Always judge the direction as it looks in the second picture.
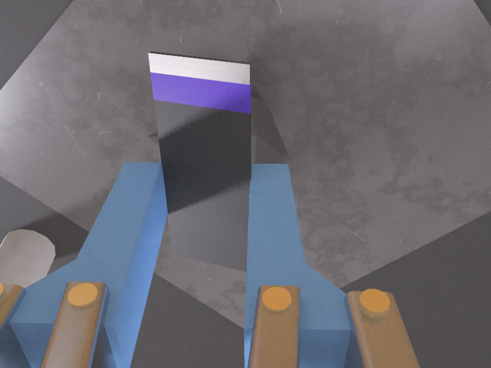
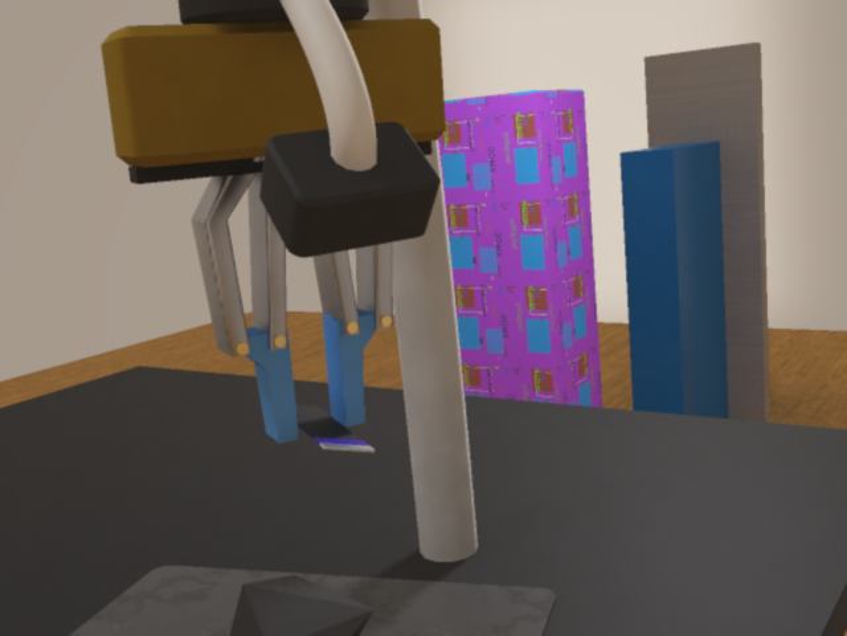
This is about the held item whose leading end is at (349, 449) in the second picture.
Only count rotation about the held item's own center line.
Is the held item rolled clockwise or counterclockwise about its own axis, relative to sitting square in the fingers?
Clockwise
